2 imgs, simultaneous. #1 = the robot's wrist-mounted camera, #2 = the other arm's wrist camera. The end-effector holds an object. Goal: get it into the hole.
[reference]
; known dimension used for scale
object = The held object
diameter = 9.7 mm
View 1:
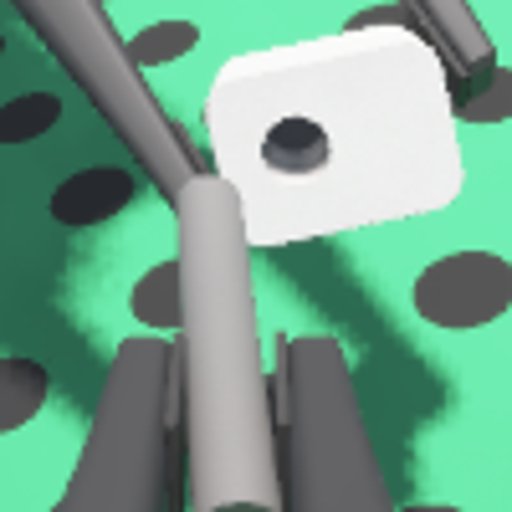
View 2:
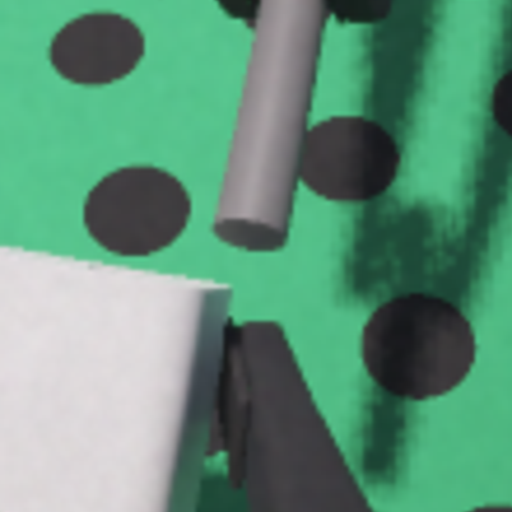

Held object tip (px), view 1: [208, 203]
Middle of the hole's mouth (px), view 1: [296, 150]
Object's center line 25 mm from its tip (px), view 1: [218, 312]
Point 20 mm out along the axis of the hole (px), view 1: [298, 176]
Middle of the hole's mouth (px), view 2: [128, 272]
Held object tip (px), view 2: [249, 235]
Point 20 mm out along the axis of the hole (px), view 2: [153, 118]
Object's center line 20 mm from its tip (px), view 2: [276, 102]
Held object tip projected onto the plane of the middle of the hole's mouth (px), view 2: [241, 289]
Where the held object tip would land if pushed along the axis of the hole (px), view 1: [211, 193]
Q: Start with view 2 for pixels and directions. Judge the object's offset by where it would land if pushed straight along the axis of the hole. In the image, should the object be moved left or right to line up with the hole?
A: Left
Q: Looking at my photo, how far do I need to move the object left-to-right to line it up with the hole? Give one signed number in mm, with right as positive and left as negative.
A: -14.4 mm
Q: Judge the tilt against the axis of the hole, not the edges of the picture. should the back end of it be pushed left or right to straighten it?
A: left
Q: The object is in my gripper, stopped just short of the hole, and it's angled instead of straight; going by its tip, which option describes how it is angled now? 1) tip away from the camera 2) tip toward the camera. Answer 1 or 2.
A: 2
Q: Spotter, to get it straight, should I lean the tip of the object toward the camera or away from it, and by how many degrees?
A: Away from the camera, 23°
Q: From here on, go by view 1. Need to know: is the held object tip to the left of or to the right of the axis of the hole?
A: Left
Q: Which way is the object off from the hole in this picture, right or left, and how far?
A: Left, 12.8 mm
